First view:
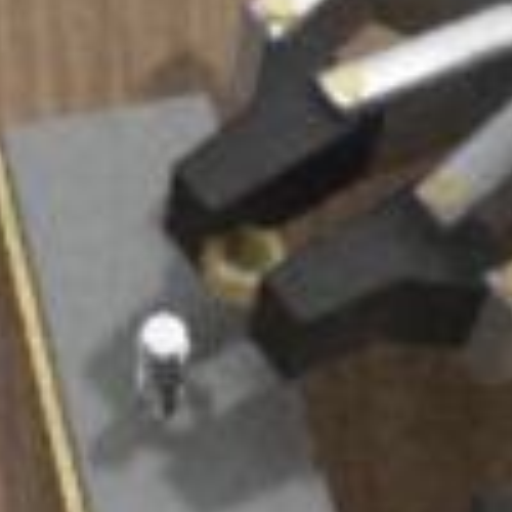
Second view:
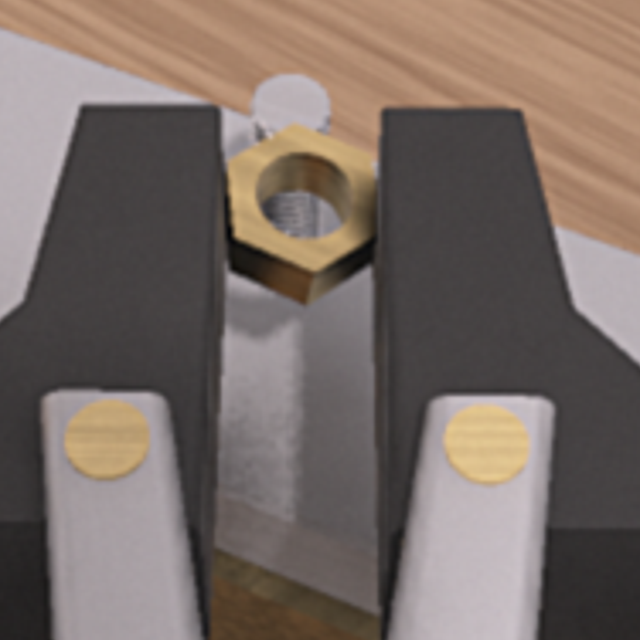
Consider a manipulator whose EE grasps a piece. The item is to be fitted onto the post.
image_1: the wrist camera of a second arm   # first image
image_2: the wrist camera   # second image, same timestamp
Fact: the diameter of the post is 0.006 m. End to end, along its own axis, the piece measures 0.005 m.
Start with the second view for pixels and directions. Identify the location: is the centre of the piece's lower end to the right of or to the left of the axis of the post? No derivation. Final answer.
right

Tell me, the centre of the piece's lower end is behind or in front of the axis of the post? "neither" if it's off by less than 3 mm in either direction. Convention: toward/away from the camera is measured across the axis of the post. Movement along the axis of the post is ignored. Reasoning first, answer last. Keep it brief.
The second view: leading end at (295, 233), post at (291, 103)
The first view: leading end at (241, 277), post at (164, 334)
Let g be the gap along the axis, d the offset away from the second view's camera, and s the offset to the right in the second view
s ≈ 0.9 mm
In the second view it looks -8.7 mm out along the axis: 0.63 g + 0.78 d = -8.7
In the first view it looks 8.5 mm out along the axis: 0.48 g - 0.54 d + 0.69 s = 8.5
Solving: g = 2.0 mm, d = -12.8 mm
Final answer: in front

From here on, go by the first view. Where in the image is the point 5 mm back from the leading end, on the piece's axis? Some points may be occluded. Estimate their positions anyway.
(246, 254)

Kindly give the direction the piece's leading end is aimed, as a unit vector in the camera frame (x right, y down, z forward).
[-0.05, 0.60, 0.79]

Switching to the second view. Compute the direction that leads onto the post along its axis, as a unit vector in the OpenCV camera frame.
[-0.04, 0.71, 0.70]

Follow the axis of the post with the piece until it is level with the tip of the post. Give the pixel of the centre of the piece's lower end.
(294, 250)

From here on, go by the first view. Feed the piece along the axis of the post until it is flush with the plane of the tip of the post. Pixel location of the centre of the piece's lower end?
(240, 284)
